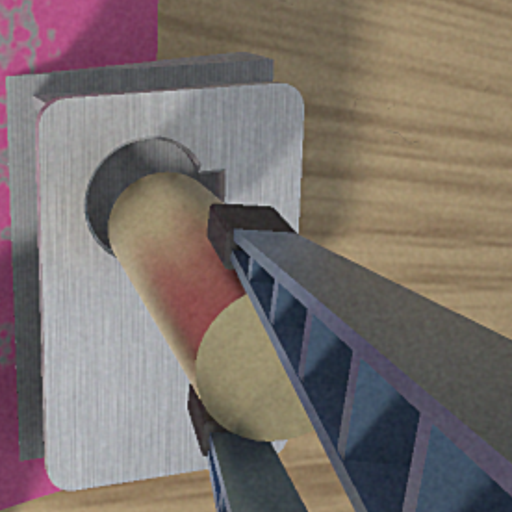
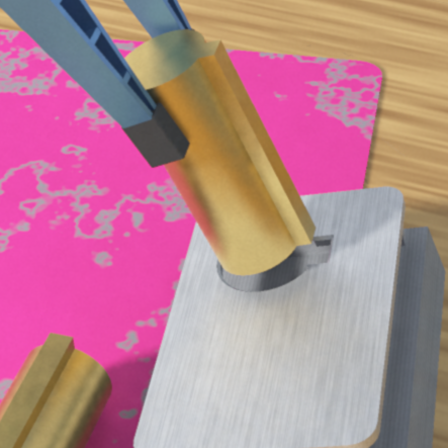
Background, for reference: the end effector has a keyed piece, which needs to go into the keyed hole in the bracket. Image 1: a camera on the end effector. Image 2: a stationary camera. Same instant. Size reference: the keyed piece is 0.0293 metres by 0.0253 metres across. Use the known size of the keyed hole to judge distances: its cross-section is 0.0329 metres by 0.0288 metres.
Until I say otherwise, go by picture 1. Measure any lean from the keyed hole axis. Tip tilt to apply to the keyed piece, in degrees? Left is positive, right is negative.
+7.5°
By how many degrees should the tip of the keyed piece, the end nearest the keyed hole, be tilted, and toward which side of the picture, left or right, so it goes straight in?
7.5° to the left
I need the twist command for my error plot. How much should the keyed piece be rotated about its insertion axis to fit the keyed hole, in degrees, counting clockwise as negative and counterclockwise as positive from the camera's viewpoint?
4.9°
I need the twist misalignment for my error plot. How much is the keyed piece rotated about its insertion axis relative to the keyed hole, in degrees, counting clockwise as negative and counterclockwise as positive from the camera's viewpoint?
-4.9°
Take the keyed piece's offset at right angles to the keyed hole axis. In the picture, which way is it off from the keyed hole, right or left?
right
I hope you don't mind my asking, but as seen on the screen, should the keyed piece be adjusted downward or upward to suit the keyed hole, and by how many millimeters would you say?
Upward, 4 mm
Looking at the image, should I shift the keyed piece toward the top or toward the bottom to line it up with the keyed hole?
Shift it toward the top of the image.
